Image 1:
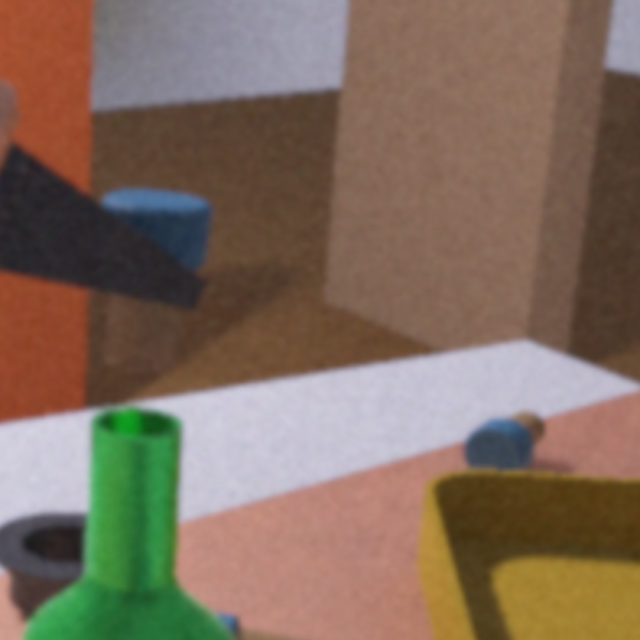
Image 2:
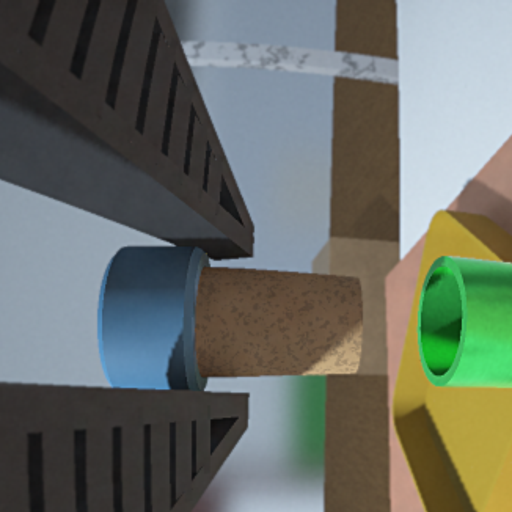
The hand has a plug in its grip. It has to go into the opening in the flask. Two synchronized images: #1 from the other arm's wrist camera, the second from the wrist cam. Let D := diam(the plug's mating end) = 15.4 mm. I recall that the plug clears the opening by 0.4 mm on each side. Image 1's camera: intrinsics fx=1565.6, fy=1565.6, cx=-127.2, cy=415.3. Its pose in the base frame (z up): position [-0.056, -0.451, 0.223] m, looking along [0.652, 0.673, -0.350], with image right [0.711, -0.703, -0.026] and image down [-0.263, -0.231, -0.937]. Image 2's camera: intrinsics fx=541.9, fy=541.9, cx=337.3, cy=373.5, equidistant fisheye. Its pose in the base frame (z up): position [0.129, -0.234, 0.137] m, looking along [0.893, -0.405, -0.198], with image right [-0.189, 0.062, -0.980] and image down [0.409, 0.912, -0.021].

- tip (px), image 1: (138, 363)
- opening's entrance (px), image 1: (136, 422)
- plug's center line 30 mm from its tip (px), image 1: (155, 219)
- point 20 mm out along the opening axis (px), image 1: (139, 330)
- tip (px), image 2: (355, 325)
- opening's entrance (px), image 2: (439, 321)
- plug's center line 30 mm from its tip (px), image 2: (145, 321)
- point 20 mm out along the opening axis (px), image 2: (304, 314)
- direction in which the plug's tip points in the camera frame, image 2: [0.99, 0.02, 0.10]
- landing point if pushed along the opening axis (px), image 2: (437, 328)
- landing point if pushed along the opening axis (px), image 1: (136, 420)
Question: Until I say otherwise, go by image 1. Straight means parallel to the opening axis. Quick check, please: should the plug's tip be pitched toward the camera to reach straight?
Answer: No
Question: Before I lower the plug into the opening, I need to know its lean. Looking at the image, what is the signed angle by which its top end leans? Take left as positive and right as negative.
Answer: -4.8°
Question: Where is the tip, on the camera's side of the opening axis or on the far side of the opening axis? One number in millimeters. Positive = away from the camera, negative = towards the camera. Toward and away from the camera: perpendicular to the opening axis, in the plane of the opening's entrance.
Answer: 1.2
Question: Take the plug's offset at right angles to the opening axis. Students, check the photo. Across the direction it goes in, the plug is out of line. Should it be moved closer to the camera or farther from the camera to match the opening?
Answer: Closer
